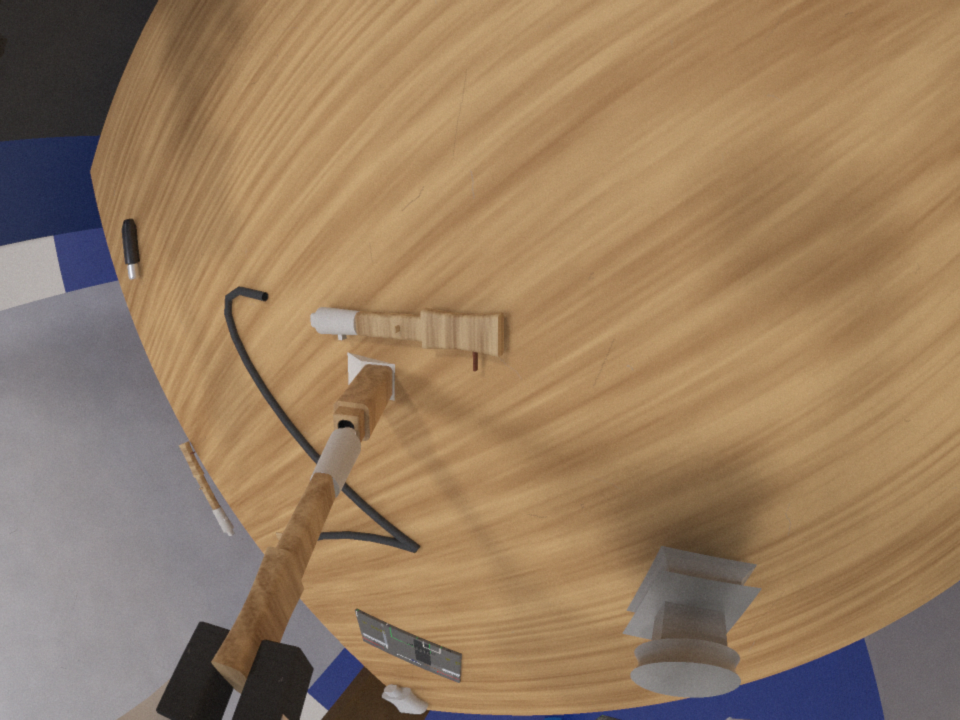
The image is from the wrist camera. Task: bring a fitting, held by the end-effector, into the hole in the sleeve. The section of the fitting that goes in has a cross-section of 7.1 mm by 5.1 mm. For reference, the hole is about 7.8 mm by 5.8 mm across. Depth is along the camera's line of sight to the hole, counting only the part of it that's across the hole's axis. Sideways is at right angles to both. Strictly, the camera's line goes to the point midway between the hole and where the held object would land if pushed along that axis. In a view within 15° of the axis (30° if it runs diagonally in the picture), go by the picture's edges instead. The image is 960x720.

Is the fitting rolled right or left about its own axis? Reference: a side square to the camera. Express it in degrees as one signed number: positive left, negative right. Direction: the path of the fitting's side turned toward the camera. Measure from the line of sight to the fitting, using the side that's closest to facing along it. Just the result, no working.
+27

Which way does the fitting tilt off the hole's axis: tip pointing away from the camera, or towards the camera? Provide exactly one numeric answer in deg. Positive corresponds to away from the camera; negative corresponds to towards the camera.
-1

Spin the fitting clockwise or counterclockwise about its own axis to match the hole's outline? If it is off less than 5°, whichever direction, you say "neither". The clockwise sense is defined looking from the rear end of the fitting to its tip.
neither

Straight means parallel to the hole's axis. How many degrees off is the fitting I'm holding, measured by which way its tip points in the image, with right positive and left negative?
-3°

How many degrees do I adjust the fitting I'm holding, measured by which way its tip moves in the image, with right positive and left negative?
3°

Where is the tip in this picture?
(349, 435)

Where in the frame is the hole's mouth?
(346, 430)

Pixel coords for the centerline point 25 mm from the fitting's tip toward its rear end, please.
(328, 478)

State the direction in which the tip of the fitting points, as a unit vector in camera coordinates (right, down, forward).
[0.00, -0.35, 0.94]

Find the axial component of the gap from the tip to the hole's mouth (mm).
2.6

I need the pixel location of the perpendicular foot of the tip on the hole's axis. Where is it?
(343, 433)

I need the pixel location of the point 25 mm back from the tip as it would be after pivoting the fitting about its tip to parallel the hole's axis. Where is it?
(325, 476)

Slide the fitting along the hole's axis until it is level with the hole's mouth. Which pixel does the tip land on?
(351, 432)
